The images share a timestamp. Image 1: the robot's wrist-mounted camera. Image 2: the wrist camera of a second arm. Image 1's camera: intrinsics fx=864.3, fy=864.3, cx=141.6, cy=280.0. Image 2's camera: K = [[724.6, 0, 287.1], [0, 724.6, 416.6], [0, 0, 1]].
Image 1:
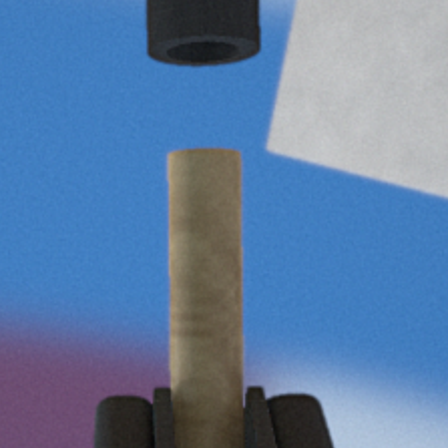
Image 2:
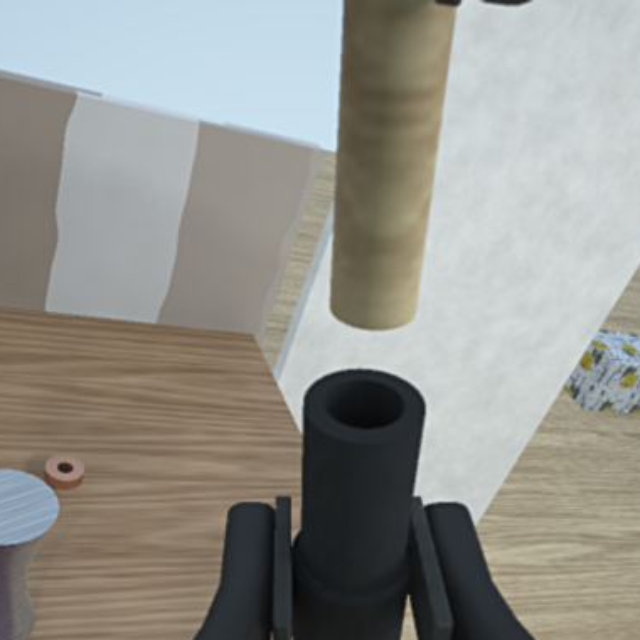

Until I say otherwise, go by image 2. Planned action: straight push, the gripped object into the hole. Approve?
Yes. It's lined up and straight, so push it straight in.
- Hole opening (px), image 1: x=203, y=52
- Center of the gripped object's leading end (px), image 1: x=204, y=153
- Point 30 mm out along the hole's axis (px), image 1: x=206, y=267
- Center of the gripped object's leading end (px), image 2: x=372, y=307
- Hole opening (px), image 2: x=364, y=403
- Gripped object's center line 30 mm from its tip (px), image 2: x=398, y=19
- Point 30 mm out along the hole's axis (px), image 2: x=383, y=173
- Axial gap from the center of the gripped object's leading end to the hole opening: 14.2 mm
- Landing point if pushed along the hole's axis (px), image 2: x=364, y=403
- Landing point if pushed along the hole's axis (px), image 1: x=203, y=52
